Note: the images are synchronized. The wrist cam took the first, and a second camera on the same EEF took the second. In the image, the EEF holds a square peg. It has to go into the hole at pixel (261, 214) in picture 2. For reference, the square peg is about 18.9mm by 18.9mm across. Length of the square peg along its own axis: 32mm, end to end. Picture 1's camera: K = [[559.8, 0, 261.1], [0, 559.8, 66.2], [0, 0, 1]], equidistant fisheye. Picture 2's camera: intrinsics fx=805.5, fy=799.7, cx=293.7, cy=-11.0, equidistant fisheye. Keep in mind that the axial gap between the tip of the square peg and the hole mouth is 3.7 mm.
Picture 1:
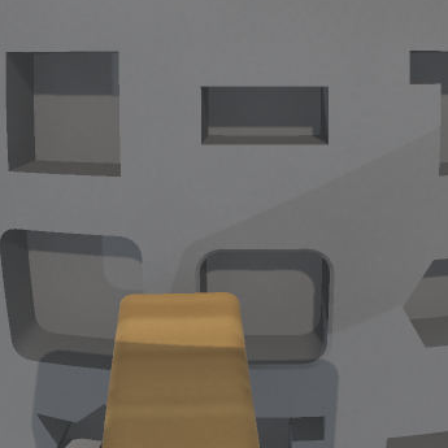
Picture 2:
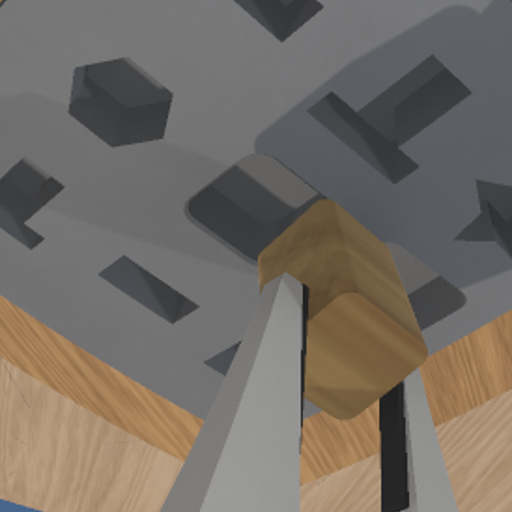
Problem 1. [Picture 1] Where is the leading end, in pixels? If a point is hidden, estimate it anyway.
(182, 336)
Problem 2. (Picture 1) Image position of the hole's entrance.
(264, 312)
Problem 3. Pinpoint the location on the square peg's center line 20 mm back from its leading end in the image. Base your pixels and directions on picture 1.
(183, 431)
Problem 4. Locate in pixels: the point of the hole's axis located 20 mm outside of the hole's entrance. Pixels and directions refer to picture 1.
(265, 372)
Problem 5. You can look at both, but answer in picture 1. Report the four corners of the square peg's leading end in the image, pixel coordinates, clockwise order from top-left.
(118, 293), (239, 291), (240, 371), (131, 374)
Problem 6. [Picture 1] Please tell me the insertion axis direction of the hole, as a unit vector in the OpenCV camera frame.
[0.00, 0.00, 1.00]
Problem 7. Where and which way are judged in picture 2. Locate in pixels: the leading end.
(324, 258)
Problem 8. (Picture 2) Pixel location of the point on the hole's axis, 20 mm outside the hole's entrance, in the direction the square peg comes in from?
(251, 294)
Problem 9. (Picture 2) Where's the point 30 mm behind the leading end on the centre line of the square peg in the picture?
(345, 351)
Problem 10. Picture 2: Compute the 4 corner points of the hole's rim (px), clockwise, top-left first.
(178, 210), (259, 149), (345, 216), (263, 270)
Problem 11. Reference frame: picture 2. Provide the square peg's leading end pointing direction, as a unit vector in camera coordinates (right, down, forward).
[-0.07, -0.18, 0.98]
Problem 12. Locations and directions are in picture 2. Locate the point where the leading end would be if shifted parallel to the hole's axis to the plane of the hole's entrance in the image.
(325, 244)
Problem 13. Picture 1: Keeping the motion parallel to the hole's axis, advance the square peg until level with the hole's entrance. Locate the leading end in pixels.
(185, 326)
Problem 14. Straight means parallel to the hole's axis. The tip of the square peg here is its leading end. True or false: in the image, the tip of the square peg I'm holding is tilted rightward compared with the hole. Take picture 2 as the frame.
False
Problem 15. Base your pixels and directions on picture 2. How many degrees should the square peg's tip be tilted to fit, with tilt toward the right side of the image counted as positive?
6°
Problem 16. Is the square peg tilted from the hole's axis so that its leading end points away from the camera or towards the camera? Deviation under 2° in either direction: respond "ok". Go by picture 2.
Away
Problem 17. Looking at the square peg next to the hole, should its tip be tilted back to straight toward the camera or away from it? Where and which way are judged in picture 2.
Its tip should be tilted back toward the camera.
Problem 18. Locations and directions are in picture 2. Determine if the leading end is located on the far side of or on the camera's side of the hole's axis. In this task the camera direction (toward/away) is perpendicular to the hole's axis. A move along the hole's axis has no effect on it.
Far side
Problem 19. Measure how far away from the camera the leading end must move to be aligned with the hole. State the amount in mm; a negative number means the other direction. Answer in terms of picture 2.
-7
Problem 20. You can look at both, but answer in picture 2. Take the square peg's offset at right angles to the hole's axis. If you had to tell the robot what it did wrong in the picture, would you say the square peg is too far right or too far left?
I'd say it's too far right.
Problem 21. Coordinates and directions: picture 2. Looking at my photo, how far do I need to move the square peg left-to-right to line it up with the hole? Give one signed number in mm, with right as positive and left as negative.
-12 mm
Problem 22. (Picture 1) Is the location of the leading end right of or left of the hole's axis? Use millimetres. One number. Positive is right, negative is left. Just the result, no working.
-13
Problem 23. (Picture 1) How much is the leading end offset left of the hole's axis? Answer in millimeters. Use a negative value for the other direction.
13
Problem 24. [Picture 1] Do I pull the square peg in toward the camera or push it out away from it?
Pull it in toward the camera, 5 mm.
